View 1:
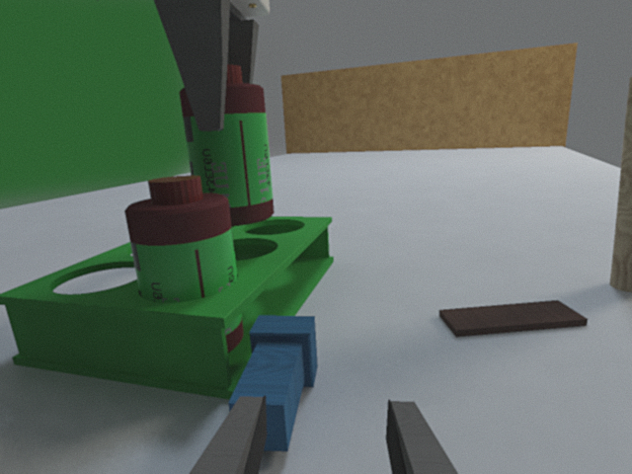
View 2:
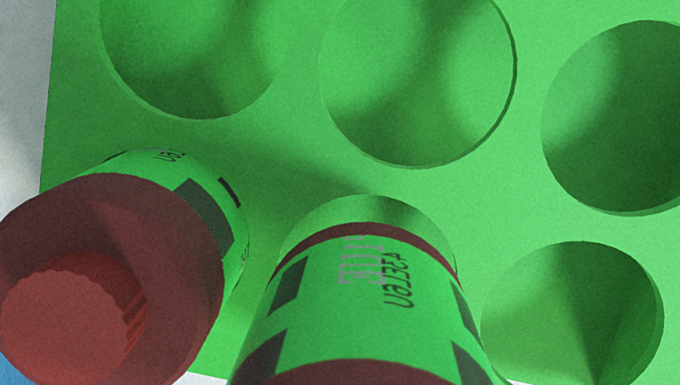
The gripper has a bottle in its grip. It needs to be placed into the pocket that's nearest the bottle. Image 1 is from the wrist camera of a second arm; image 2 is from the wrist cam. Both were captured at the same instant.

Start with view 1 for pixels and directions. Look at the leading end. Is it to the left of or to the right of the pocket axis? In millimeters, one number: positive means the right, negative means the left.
-0.2
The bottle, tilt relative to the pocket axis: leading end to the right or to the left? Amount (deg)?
0°
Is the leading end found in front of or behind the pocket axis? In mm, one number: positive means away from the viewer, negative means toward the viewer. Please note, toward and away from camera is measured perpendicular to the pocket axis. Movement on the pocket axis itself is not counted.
-0.4
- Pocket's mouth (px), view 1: (240, 248)
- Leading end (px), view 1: (236, 217)
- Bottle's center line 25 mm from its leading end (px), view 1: (232, 182)
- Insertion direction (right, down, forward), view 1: [0.05, 0.96, 0.27]
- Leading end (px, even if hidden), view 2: (364, 316)
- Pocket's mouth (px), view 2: (366, 282)
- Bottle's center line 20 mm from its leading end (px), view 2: (363, 353)
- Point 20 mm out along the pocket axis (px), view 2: (365, 311)
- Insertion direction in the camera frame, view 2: [0.04, -0.25, 0.97]
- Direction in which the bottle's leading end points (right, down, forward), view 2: [0.04, -0.24, 0.97]
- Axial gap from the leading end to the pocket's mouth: 22.9 mm
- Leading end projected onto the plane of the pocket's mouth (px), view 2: (364, 282)
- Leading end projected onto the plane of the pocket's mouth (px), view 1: (240, 248)
